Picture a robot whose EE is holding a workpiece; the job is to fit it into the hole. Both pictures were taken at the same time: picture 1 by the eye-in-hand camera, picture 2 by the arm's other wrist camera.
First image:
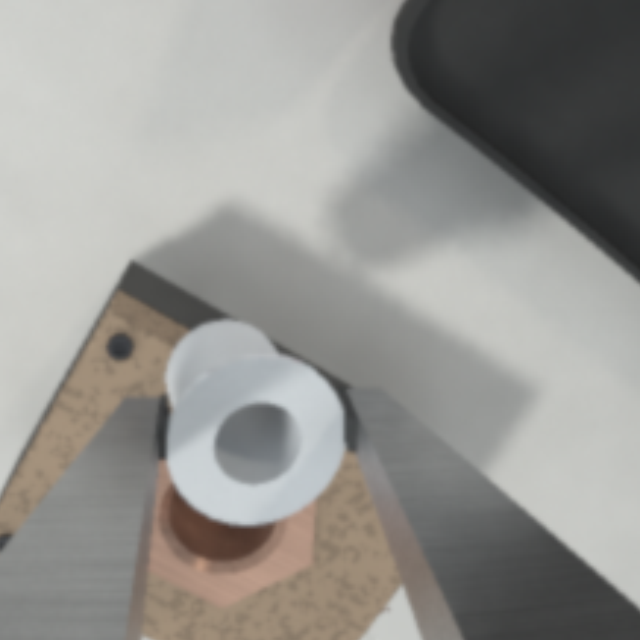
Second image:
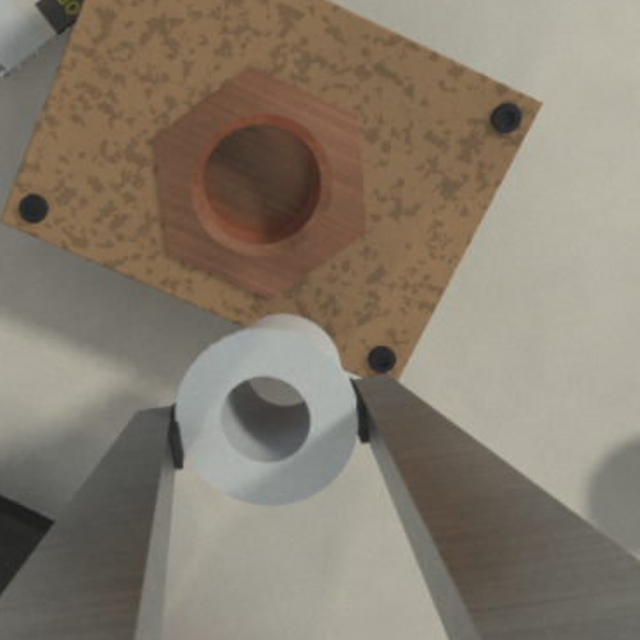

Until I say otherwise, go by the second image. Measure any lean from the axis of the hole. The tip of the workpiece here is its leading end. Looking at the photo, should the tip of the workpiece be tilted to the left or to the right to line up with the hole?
To the left.
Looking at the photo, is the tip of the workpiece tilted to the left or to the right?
To the right.
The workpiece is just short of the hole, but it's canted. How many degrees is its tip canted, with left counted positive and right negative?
-10°
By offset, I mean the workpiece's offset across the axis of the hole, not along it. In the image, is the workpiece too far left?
No
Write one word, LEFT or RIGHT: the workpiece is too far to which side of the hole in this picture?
RIGHT
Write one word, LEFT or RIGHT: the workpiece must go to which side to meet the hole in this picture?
LEFT
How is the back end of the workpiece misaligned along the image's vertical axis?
Tilted up
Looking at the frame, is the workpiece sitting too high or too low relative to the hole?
Too low
